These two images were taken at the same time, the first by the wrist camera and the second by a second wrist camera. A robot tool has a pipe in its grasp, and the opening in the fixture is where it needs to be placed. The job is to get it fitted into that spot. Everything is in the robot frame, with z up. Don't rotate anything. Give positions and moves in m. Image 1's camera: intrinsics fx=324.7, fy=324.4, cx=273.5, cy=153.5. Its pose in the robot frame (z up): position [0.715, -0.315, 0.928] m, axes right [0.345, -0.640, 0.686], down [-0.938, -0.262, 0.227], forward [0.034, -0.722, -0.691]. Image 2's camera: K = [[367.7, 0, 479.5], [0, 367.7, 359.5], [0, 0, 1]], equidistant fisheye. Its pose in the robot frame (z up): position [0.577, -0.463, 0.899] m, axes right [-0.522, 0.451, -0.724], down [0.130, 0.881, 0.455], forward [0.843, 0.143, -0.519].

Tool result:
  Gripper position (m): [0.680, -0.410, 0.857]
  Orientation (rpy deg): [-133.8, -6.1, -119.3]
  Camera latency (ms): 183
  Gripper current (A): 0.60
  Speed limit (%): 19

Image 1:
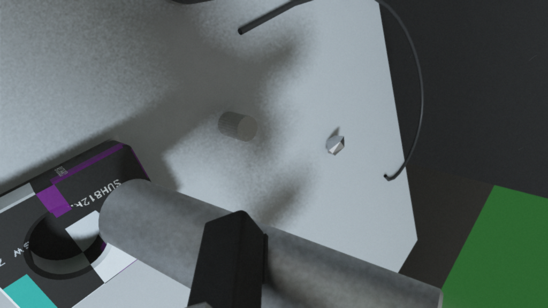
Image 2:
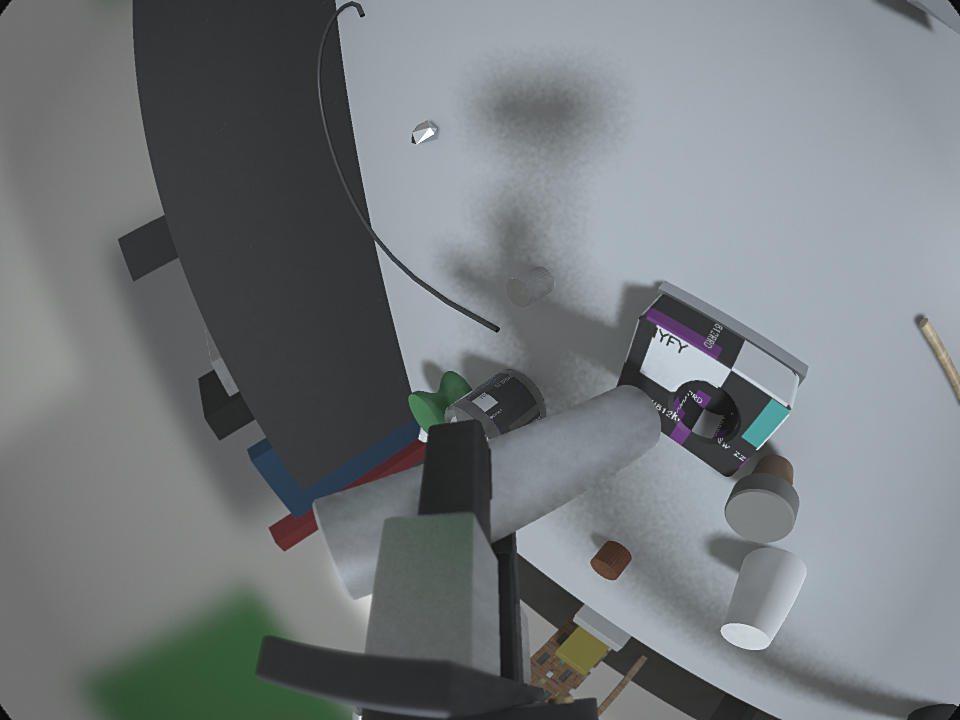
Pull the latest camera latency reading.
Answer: 183 ms
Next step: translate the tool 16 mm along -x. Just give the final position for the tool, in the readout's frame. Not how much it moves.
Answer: [0.664, -0.410, 0.857]
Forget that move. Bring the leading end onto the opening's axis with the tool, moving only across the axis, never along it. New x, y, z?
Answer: [0.657, -0.396, 0.858]
